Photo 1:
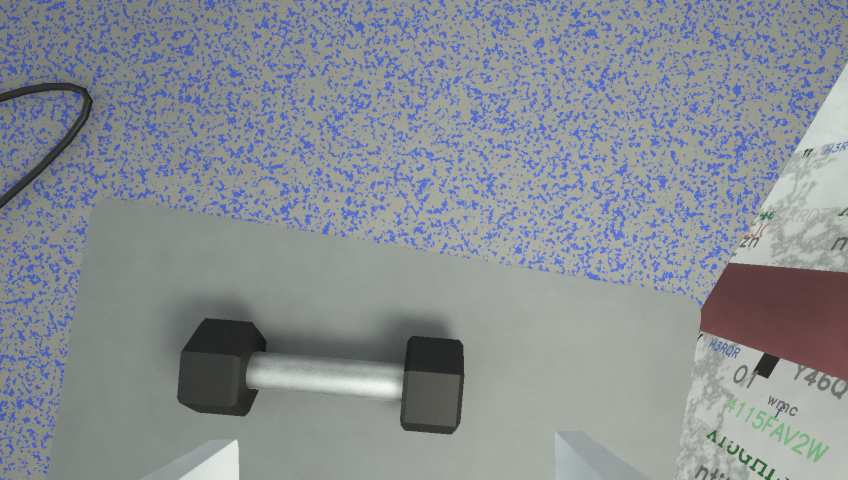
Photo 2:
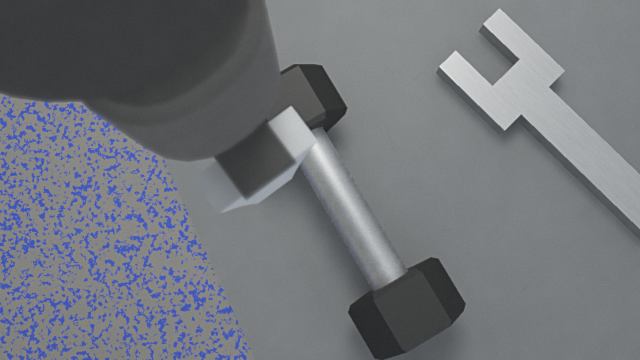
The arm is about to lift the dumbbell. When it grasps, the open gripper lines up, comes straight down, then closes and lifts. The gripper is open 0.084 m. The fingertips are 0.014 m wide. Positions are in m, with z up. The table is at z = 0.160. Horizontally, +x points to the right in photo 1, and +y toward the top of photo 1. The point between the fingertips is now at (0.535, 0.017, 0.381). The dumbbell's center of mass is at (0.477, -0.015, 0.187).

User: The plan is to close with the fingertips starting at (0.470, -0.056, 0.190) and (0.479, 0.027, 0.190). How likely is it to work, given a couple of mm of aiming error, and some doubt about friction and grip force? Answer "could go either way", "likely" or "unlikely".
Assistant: could go either way
